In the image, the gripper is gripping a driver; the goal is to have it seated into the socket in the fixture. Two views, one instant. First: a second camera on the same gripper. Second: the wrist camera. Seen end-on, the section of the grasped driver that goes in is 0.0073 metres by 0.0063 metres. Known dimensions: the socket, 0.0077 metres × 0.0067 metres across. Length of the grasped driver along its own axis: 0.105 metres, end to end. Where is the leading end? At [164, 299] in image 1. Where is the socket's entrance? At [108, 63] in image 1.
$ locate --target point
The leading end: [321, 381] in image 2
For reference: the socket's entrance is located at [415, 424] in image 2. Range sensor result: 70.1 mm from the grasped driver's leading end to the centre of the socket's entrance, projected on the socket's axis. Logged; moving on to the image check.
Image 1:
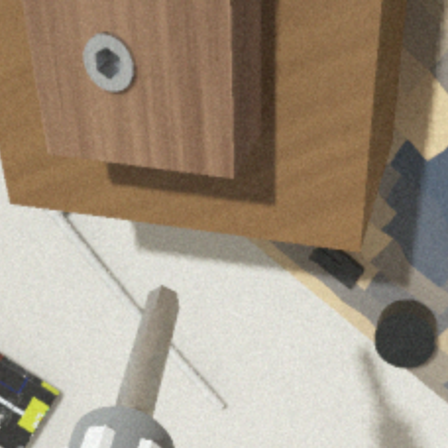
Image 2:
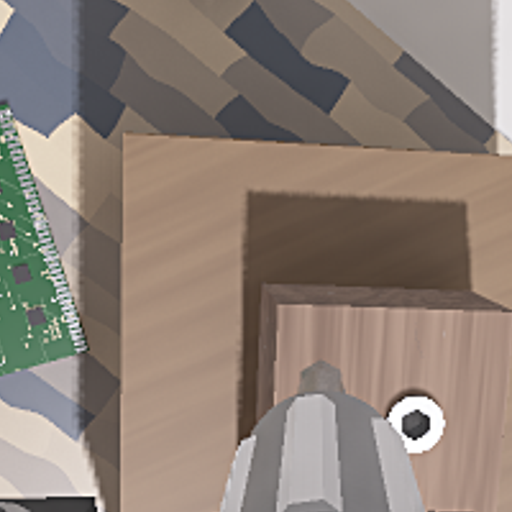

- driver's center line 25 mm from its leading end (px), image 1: [147, 362]
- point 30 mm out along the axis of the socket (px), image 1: [66, 102]
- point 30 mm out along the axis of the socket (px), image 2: [449, 460]
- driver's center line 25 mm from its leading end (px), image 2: [321, 415]
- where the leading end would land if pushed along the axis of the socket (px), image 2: [272, 315]
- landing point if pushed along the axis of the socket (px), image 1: [237, 175]
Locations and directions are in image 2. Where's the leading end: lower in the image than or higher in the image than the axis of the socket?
higher
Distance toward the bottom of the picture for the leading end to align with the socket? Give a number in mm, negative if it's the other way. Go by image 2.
26
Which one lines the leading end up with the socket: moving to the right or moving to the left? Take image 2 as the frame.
right
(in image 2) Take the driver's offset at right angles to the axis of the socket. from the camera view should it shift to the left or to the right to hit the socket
to the right
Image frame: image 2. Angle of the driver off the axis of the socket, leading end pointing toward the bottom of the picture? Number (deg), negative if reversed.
1
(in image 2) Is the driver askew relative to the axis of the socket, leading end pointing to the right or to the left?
right
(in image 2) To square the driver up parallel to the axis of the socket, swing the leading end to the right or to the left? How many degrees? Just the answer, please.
left, 8 deg
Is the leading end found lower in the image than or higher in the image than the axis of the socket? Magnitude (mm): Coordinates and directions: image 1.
lower, 26 mm
